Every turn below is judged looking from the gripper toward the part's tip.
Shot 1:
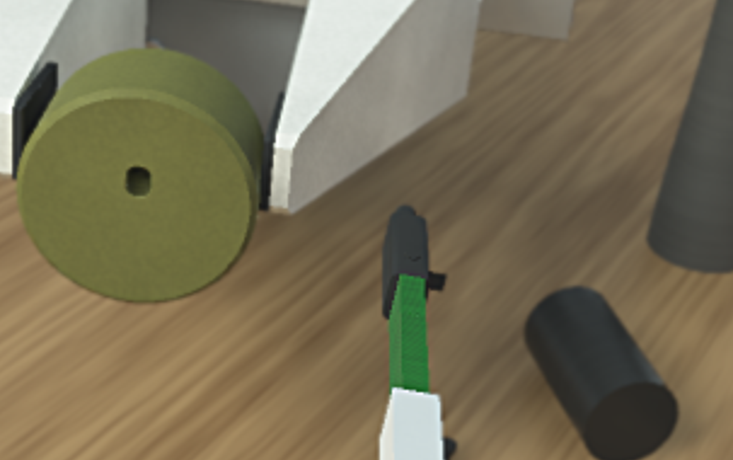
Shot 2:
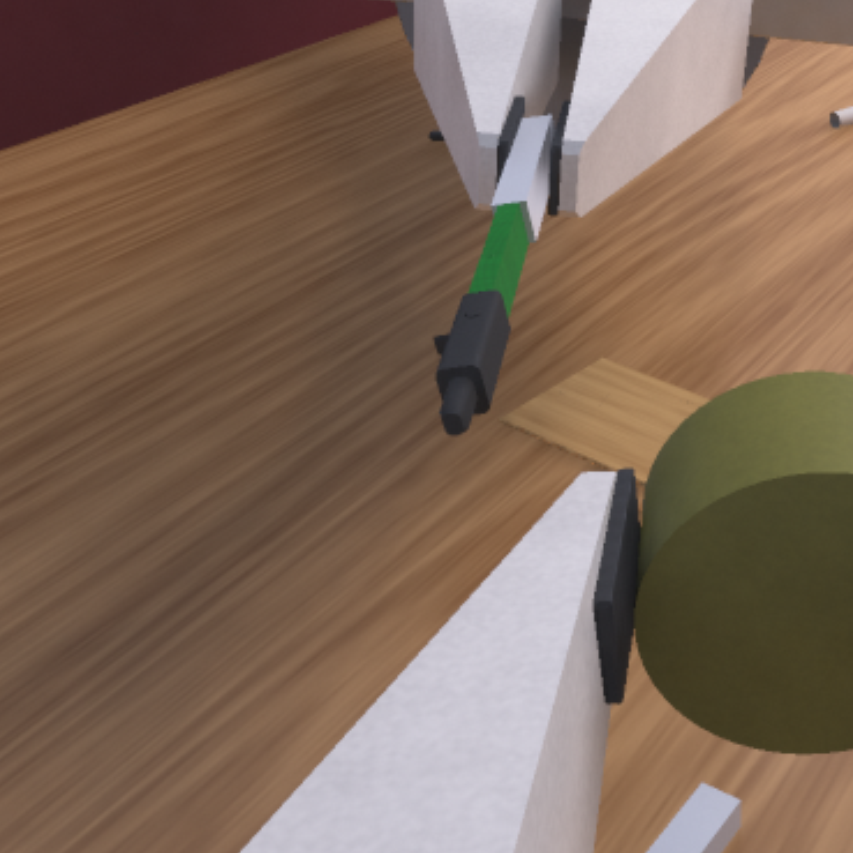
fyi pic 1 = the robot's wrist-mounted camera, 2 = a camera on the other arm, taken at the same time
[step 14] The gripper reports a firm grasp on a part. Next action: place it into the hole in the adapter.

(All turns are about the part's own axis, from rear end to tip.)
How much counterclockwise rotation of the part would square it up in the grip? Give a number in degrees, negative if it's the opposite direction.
14
